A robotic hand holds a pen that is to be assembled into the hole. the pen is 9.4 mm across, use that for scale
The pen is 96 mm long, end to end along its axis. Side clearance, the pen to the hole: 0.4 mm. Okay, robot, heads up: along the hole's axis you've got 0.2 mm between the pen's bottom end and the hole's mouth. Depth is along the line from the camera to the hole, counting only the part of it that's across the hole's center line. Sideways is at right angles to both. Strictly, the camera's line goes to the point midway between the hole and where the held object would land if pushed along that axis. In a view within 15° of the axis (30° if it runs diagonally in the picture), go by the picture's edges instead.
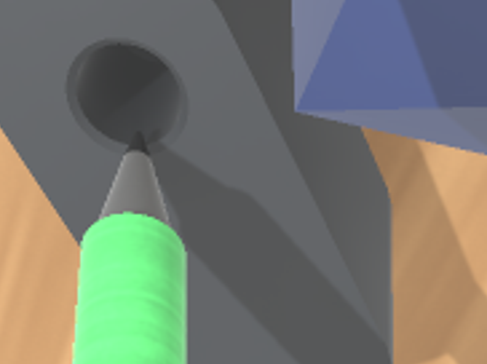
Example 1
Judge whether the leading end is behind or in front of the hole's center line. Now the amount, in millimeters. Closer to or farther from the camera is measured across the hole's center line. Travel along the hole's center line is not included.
Behind, 3.0 mm

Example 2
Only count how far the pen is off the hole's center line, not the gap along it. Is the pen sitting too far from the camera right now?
Yes

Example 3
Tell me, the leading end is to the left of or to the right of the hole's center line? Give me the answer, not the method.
Right

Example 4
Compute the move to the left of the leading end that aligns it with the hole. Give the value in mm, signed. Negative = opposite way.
2.0

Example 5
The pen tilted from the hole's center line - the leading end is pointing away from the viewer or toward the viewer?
Toward

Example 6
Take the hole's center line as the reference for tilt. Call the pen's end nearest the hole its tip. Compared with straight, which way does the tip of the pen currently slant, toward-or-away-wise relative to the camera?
Toward the camera

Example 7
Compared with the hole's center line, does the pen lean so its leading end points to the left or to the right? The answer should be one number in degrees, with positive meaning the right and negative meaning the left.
-9
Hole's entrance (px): (127, 99)
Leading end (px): (138, 135)
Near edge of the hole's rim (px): (143, 52)
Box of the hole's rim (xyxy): [74, 46, 180, 149]
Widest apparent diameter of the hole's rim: 112 px
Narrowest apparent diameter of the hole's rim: 94 px
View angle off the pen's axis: 36°
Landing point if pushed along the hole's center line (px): (138, 134)
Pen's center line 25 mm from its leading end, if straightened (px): (96, 267)
